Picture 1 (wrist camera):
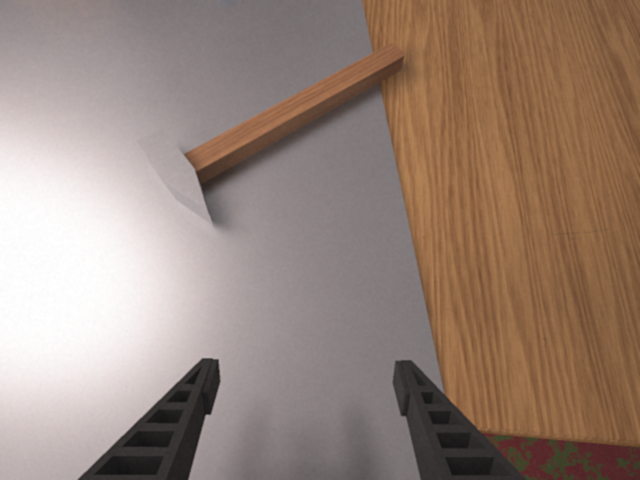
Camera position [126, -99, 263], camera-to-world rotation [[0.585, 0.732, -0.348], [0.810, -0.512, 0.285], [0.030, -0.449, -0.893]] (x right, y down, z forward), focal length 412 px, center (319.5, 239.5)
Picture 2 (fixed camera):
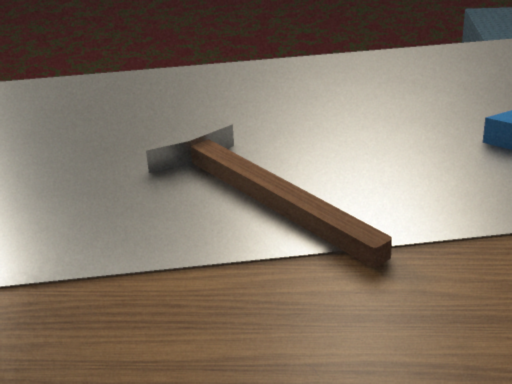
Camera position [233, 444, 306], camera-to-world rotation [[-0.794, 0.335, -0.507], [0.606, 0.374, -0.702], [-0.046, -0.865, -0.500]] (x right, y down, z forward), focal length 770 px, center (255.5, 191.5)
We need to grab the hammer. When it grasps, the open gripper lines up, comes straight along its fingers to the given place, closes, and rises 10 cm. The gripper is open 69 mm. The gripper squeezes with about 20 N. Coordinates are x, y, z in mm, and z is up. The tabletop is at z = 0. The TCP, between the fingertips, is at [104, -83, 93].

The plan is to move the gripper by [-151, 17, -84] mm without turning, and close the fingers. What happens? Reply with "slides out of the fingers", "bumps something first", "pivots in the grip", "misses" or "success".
success

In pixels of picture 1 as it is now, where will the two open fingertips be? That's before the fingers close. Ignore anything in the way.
[157, 198] and [253, 200]

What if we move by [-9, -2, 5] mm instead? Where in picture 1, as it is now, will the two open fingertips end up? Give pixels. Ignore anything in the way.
[200, 351] and [376, 352]

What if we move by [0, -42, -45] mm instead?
[157, 441] and [306, 441]

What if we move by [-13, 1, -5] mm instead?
[208, 344] and [372, 345]

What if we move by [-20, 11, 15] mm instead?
[212, 302] and [389, 304]
